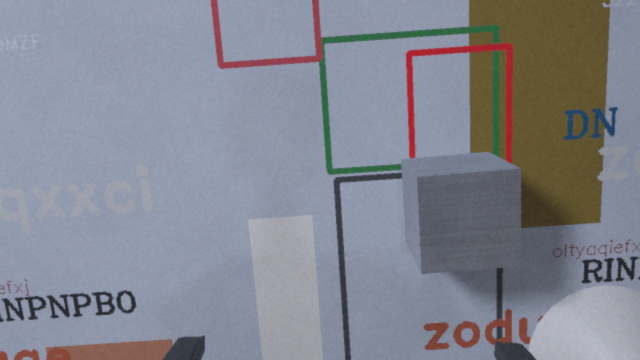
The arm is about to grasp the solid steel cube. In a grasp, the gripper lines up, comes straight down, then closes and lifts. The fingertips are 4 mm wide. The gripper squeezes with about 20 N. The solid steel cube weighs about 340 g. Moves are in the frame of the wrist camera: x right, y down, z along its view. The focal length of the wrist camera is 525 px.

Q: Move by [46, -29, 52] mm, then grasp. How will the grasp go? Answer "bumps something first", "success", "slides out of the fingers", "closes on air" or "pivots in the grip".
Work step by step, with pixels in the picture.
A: Open fingertips: [360, 221] and [572, 226]
Their height above the table: 22 mm
Way in: clear.
The fingers overlap it by 13 mm from their tips.
Width at the pads: 35 mm
Once gripped, the pads press on it about 5° from head-on.
Weight: about 340 g
Center of mass: [457, 208], 4 mm horizontally from the middle of where it's gripped
The pads can hold that.
Answer: success
